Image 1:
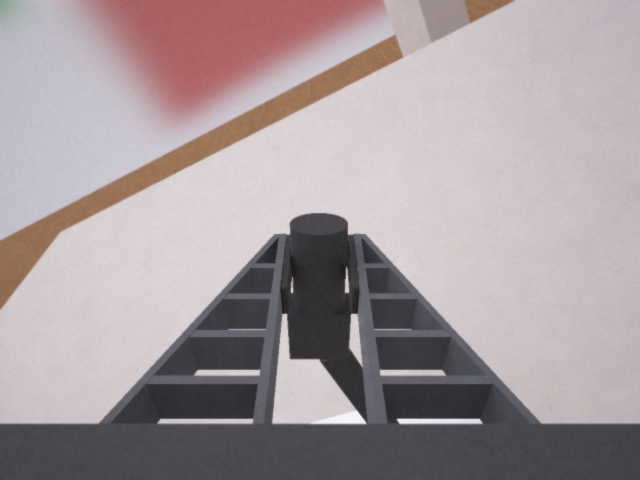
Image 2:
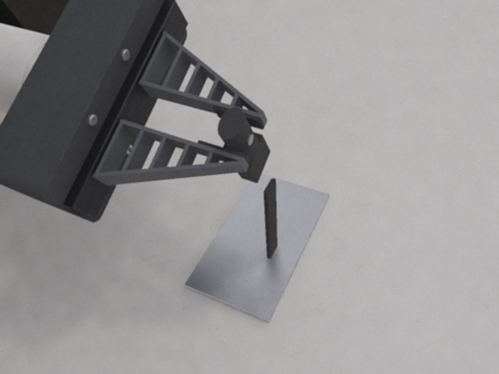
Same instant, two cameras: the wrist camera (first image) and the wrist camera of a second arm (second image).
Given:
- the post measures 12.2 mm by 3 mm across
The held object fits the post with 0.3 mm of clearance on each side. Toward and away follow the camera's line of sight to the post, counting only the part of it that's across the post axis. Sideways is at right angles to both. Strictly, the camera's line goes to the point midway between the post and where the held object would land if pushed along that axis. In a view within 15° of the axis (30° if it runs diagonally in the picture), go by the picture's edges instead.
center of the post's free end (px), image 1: [334, 355]
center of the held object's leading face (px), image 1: [319, 348]
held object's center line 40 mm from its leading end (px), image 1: [318, 249]
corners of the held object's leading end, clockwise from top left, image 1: [291, 336], [347, 336], [348, 360], [289, 360]
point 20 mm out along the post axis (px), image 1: [309, 319]
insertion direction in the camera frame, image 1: [0.43, 0.73, 0.53]
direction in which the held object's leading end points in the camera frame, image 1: [0.00, 0.81, 0.58]
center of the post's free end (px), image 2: [269, 186]
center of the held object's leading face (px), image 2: [256, 164]
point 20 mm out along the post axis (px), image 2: [268, 158]
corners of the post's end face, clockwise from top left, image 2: [271, 177], [276, 179], [267, 194], [262, 193]
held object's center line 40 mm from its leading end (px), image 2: [235, 131]
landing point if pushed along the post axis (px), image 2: [257, 182]
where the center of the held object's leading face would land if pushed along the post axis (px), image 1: [336, 371]
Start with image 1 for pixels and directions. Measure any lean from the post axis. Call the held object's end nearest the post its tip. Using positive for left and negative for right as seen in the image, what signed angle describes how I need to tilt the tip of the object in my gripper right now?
-23.0°
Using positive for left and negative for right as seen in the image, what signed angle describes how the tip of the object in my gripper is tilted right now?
23.0°
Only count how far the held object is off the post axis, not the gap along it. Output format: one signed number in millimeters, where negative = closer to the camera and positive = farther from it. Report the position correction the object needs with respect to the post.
6.6
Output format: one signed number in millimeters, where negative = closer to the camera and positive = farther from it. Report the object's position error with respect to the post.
-6.6
